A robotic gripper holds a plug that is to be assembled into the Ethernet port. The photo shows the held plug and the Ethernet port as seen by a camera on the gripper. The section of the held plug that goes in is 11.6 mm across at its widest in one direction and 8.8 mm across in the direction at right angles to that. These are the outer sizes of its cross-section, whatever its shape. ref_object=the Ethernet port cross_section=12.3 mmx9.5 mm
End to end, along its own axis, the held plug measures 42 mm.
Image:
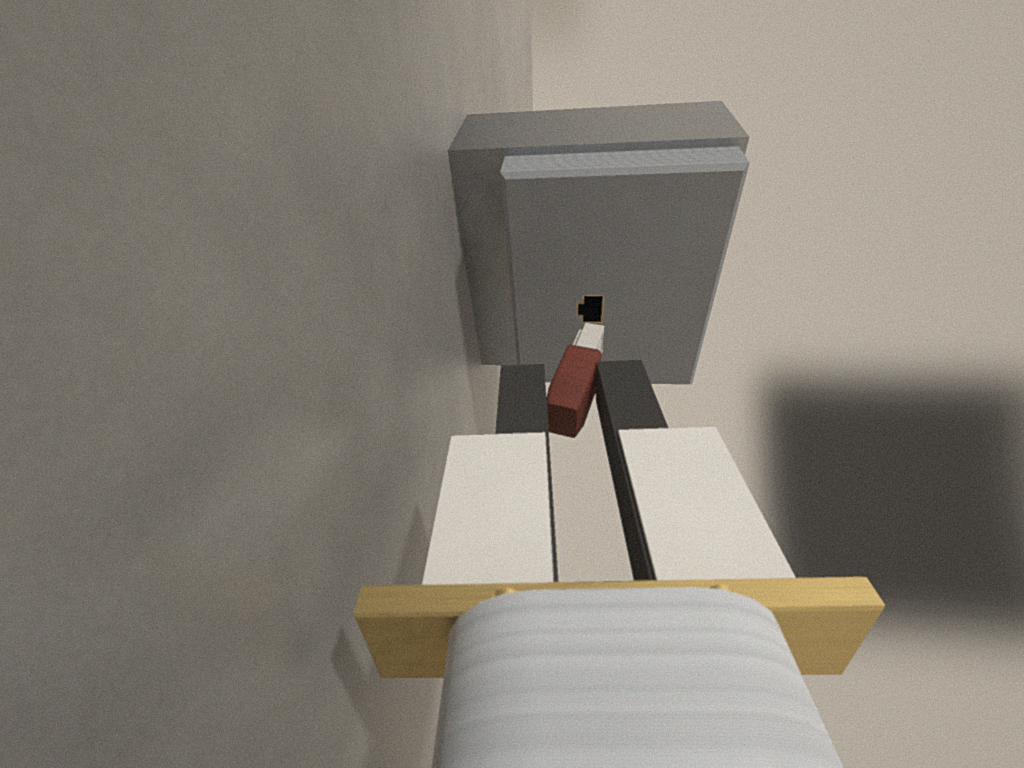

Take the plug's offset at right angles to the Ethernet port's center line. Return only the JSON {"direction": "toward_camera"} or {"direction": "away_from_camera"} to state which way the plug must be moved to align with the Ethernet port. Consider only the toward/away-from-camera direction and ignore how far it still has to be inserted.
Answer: {"direction": "away_from_camera"}
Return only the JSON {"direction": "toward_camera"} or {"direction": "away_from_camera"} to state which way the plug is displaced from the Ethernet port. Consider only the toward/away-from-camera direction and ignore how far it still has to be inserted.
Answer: {"direction": "toward_camera"}
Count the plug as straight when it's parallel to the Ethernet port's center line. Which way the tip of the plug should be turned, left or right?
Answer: It should be turned to the left.
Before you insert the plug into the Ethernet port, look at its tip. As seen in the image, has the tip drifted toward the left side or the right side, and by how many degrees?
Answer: The right side, 15 degrees
